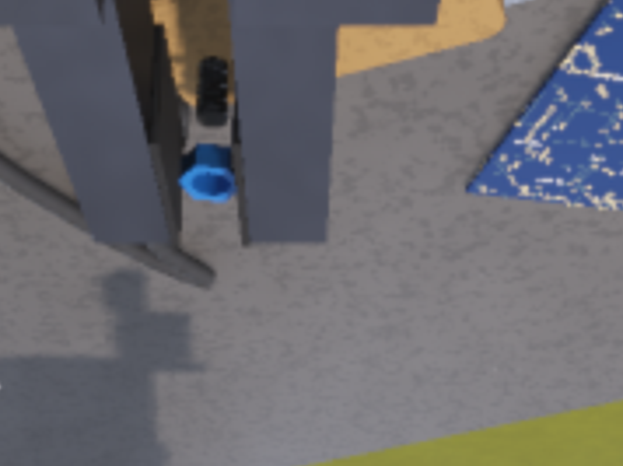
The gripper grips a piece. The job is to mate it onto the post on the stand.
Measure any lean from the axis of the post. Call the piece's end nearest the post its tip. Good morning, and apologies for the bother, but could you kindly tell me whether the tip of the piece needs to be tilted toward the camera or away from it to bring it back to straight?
Toward

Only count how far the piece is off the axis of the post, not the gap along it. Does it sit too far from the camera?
No.

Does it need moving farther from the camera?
Yes.

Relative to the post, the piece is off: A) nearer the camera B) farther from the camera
A
